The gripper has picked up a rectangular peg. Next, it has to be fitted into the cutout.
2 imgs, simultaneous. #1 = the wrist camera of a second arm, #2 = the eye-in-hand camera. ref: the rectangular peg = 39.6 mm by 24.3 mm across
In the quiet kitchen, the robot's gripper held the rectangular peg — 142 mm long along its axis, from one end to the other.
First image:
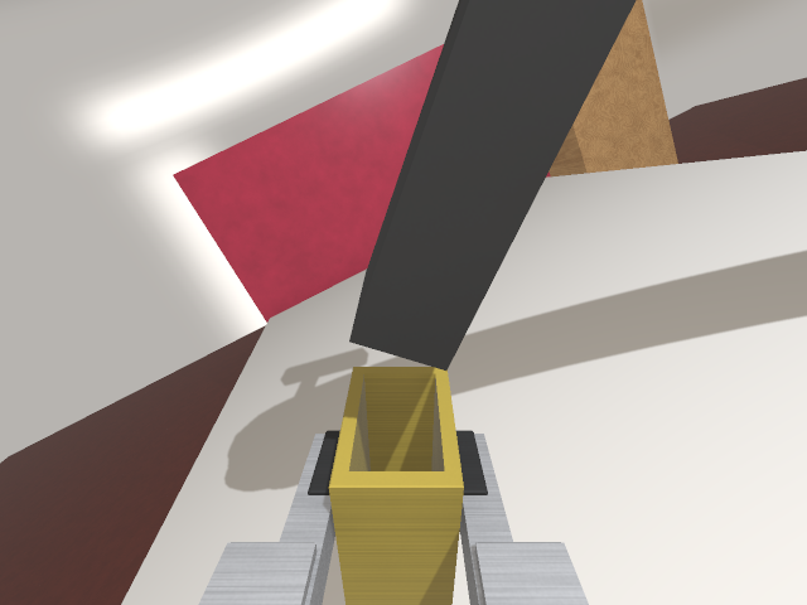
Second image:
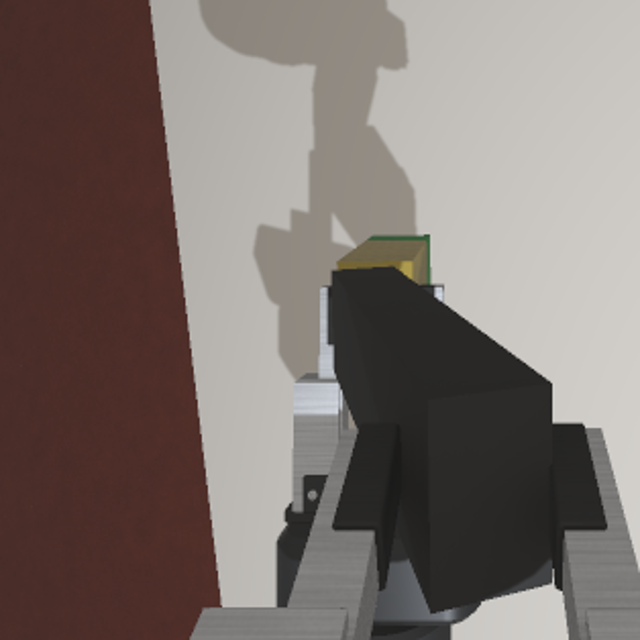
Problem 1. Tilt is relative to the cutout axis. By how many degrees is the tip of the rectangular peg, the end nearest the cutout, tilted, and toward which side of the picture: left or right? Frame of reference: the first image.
20° to the left

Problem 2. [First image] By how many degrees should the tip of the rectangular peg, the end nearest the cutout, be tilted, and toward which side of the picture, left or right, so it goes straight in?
20° to the right

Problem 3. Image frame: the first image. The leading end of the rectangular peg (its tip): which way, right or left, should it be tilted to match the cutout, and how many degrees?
Right, 20°

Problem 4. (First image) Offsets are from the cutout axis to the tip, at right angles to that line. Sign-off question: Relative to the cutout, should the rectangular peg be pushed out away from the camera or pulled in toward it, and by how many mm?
In toward the camera, 7.0 mm

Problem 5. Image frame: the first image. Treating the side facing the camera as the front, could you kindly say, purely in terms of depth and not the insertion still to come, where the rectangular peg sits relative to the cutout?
Behind it

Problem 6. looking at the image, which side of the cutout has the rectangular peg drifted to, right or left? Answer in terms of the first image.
right

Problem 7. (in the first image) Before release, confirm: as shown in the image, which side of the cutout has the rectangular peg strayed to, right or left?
Right
